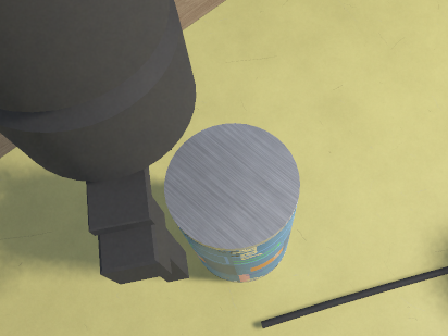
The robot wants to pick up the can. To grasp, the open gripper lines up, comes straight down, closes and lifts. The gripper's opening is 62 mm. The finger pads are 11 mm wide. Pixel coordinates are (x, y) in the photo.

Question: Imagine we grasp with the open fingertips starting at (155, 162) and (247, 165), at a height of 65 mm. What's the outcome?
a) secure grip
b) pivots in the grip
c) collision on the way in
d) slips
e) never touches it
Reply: c
